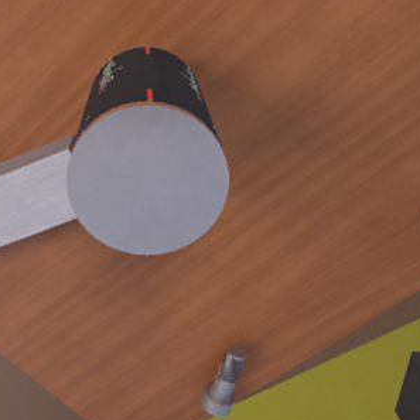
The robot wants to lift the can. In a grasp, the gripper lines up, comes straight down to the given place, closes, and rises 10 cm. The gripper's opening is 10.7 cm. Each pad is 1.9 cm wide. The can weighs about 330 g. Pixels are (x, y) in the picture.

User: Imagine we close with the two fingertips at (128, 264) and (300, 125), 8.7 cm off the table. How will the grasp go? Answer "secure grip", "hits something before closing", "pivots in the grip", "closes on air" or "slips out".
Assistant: slips out
